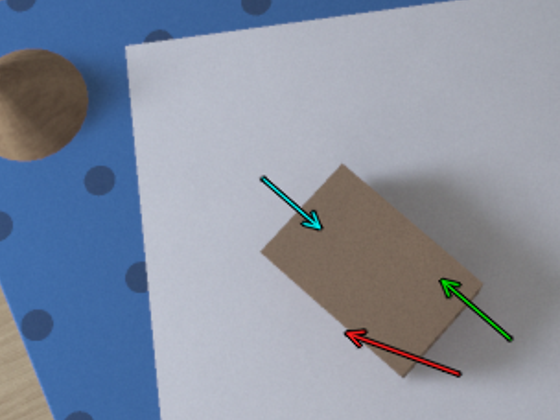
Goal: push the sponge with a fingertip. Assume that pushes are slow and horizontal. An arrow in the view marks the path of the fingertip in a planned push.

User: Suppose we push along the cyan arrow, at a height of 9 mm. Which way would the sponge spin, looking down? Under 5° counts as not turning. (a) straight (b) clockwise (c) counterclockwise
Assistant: a
